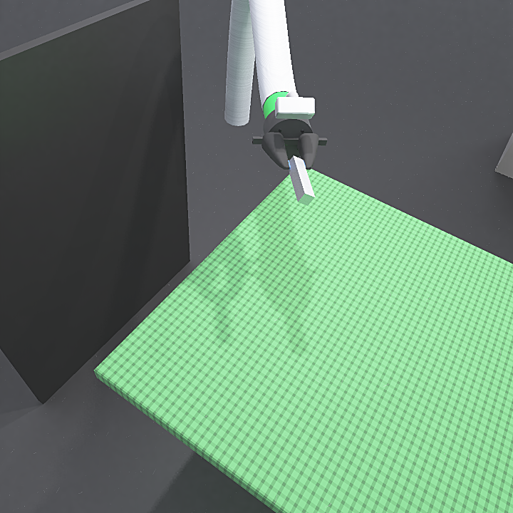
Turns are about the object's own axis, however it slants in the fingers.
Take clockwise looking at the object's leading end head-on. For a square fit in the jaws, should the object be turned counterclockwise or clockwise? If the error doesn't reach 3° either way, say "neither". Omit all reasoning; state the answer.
Counterclockwise
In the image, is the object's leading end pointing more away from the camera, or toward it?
Toward
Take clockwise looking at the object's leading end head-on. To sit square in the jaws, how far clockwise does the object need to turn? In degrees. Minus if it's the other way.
-25
